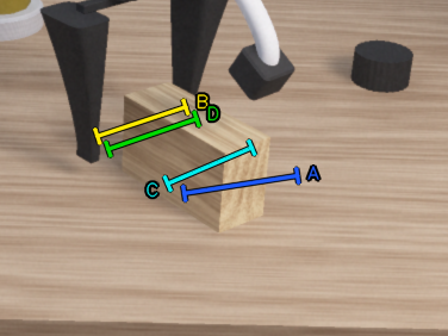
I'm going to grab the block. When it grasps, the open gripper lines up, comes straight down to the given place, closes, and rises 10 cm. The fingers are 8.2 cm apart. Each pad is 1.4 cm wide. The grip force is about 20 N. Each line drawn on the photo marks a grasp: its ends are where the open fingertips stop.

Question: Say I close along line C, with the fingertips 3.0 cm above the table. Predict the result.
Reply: It's held firmly, and lifts cleanly.
